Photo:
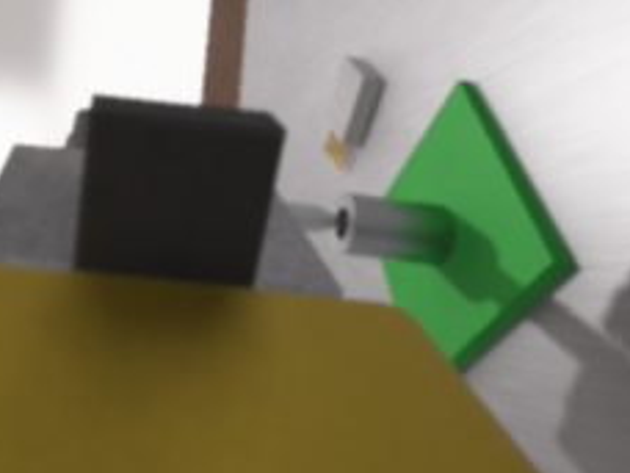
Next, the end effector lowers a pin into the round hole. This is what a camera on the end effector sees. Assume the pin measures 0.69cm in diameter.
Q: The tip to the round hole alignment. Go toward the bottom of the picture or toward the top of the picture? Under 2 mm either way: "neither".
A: neither

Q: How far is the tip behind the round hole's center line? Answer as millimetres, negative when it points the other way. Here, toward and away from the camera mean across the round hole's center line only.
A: 0.2

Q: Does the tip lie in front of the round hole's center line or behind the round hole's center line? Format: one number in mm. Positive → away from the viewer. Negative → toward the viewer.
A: 0.2

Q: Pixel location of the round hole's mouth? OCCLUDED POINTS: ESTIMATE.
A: (341, 223)

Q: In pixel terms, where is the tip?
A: (332, 221)

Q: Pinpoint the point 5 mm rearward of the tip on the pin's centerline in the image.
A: (312, 218)

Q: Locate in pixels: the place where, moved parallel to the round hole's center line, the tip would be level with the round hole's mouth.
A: (341, 222)

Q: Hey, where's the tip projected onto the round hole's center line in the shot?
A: (332, 221)
